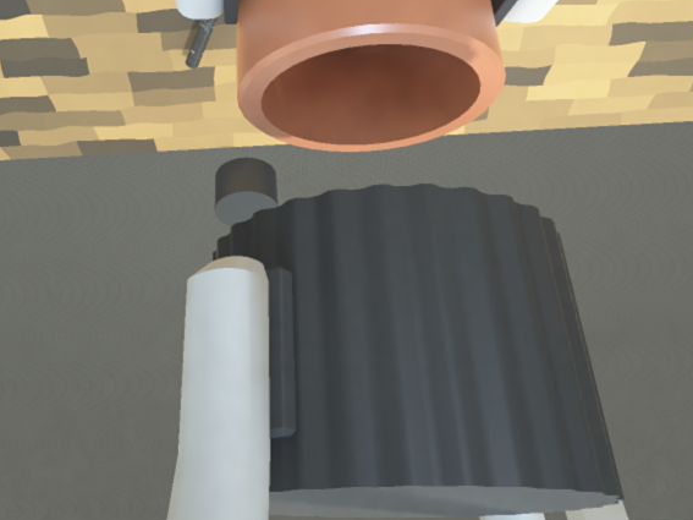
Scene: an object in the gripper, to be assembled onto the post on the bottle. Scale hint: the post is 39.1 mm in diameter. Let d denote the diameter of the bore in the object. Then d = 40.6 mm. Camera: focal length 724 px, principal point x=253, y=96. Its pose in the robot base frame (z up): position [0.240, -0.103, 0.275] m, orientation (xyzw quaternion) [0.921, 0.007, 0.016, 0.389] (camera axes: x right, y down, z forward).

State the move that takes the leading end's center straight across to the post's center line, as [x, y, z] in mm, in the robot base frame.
[0.4, 0.4, 0.1]
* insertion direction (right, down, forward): [-0.02, -0.89, 0.47]

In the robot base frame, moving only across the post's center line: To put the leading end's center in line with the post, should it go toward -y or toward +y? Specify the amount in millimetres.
0.4 mm +y

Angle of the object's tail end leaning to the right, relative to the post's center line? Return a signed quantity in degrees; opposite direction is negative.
-0.1

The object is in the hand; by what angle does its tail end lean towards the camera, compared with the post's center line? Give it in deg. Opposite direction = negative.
+5.6

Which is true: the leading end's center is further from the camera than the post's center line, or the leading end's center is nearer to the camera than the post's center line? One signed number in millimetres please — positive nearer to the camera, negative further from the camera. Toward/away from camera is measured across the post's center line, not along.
-0.3

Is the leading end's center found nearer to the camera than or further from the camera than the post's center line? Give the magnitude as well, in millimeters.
0.3 mm further

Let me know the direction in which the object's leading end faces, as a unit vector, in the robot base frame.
[0.02, 0.19, -0.98]
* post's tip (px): x=368, y=101
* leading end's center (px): x=381, y=258
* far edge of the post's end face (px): x=373, y=150
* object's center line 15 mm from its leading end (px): x=392, y=376
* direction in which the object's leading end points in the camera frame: [0.00, -0.84, 0.55]

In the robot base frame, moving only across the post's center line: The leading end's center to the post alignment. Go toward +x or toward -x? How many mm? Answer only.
0.4 mm +x

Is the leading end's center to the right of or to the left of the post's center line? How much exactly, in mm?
0.5 mm left
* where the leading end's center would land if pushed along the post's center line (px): x=365, y=102
